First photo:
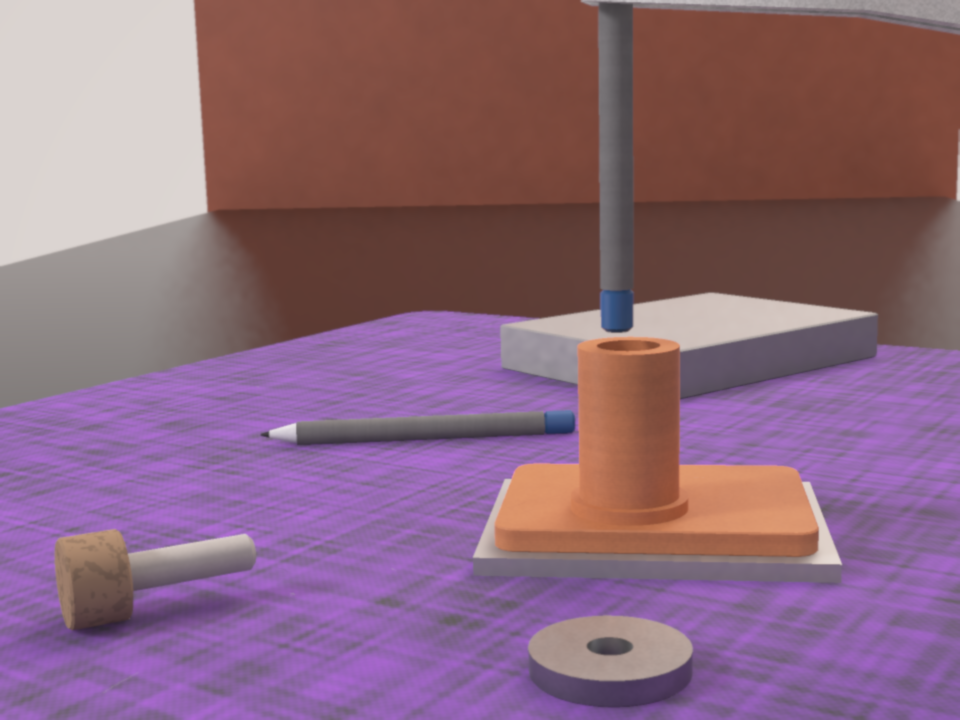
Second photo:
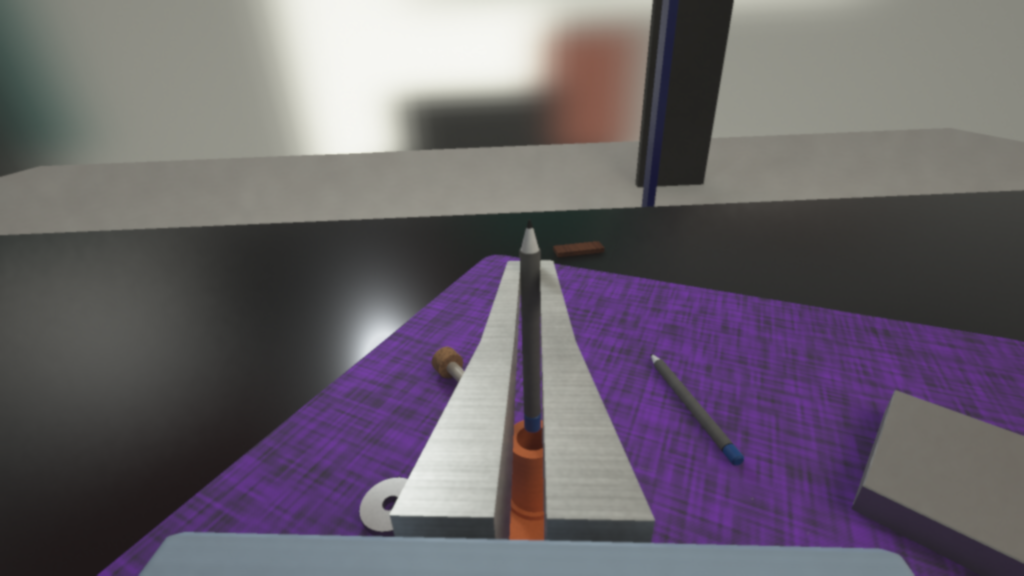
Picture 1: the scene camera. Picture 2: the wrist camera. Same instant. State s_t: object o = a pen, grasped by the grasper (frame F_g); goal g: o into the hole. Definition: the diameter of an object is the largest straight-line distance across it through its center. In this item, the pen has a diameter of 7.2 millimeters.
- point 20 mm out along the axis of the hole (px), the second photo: (532, 402)
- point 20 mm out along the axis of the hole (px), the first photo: (627, 255)
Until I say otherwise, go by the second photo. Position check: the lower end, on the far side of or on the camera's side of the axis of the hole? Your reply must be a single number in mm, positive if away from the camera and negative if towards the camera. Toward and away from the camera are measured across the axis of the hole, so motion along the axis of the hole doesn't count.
2.4
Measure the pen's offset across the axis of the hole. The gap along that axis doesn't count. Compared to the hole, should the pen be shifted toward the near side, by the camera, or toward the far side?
Toward the near side, 2.4 mm.
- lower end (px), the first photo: (617, 331)
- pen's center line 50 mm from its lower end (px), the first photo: (616, 100)
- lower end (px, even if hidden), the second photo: (532, 428)
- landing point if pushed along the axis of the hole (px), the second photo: (532, 433)
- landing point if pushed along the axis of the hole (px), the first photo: (617, 345)
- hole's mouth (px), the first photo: (628, 345)
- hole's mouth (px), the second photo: (532, 437)
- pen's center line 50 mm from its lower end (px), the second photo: (531, 332)
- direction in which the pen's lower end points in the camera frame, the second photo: [0.03, 0.88, 0.48]
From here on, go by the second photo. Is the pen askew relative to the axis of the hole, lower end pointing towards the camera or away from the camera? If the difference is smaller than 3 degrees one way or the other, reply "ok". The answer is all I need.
ok
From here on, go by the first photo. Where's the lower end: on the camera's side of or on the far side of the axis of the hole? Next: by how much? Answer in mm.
far side, 0.1 mm
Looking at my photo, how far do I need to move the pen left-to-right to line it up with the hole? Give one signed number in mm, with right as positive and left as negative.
+2.4 mm
